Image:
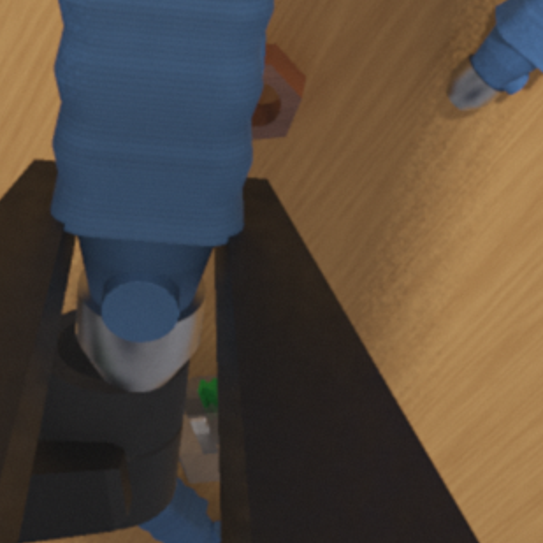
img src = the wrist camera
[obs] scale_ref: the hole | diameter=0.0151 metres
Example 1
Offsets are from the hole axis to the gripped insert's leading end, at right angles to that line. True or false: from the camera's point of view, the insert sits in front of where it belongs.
True

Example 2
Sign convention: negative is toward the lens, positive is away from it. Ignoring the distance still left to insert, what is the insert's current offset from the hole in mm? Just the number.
-11.6

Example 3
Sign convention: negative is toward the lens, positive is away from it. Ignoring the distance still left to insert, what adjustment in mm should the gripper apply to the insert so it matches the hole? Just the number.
11.6

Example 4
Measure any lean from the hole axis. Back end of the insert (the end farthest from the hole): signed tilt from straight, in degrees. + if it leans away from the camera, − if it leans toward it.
-6°

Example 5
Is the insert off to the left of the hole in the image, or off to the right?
It's off to the right.
